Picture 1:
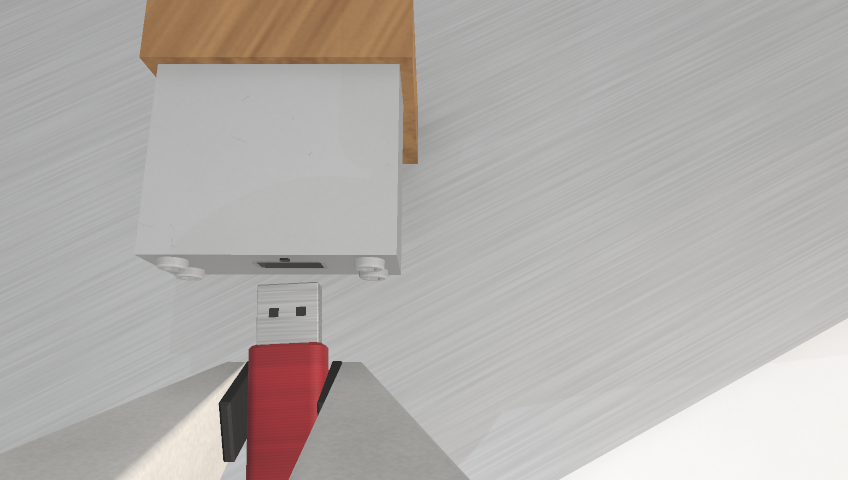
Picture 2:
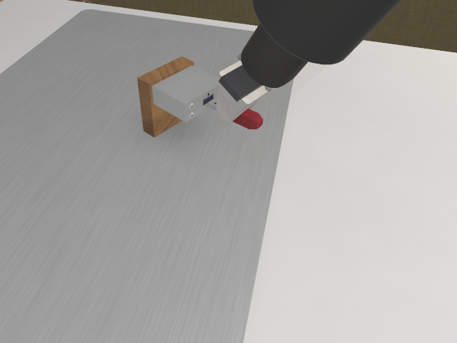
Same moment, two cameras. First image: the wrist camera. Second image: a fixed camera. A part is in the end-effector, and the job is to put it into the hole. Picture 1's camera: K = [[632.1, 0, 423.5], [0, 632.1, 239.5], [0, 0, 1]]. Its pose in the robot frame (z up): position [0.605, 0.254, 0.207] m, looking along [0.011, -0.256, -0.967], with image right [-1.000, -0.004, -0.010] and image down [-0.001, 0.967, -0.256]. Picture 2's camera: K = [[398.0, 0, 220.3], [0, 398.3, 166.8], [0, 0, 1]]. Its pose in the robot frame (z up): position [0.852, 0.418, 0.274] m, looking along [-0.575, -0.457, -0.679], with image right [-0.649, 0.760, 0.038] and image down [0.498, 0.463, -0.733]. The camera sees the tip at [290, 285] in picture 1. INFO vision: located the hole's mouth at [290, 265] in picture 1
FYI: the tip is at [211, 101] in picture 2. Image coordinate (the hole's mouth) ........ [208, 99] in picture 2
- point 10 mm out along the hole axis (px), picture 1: [287, 314]
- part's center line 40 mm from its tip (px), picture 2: [250, 119]
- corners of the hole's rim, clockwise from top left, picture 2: [203, 100], [213, 94], [213, 99], [203, 105]
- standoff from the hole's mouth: 4.1 mm
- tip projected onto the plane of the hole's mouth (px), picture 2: [208, 99]
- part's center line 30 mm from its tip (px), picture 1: [289, 443]
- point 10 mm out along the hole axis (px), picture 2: [217, 104]
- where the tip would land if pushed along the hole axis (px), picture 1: [291, 265]
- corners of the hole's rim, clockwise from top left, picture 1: [255, 262], [320, 262], [324, 267], [262, 267]
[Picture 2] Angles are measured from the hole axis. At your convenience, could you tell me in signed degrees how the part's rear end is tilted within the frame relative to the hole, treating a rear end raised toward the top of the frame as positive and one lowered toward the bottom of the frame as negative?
+2°
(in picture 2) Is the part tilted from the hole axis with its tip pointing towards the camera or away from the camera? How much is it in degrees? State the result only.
towards, 2°
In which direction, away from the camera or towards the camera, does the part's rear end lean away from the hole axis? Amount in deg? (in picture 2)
away, 2°
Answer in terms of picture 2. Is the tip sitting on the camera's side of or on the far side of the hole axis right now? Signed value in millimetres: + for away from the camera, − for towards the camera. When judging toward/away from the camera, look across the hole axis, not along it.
0.2
